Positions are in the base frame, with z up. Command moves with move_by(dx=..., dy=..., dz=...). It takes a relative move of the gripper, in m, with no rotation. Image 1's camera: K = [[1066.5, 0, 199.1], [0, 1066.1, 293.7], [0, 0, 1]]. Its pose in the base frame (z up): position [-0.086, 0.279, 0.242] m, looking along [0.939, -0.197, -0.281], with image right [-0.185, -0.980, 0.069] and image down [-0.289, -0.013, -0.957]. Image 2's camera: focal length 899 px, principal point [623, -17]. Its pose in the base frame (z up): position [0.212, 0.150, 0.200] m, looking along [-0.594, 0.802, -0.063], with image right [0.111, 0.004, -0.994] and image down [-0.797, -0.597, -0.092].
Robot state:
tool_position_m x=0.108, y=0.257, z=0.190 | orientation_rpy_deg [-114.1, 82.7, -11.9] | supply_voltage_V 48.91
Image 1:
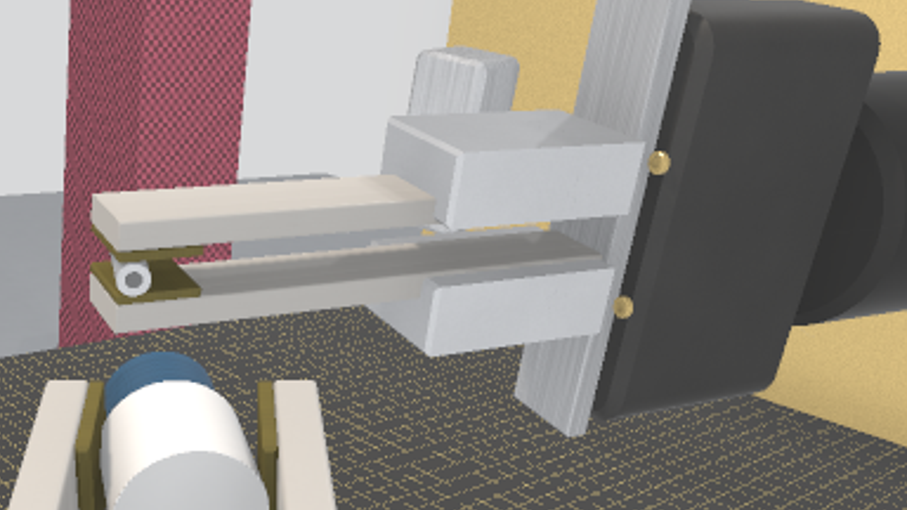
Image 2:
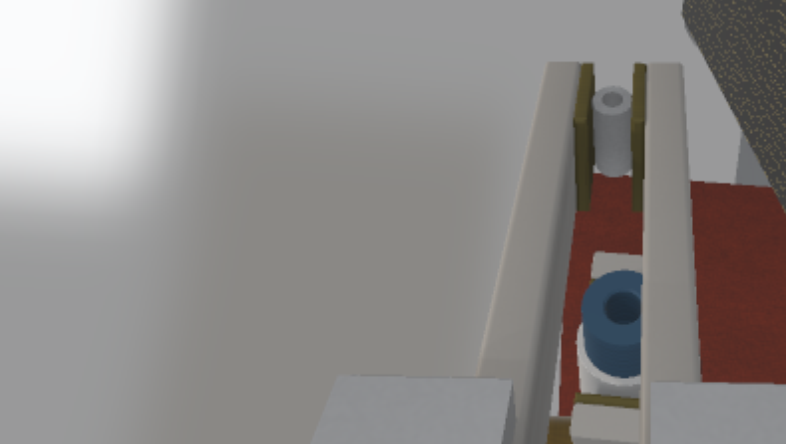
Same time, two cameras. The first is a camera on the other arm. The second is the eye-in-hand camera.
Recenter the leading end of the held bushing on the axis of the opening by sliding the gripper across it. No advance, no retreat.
move_by(dx=0.000, dy=0.001, dz=-0.001)
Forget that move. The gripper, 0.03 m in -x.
move_by(dx=-0.030, dy=0.000, dz=0.000)
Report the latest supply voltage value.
48.91 V
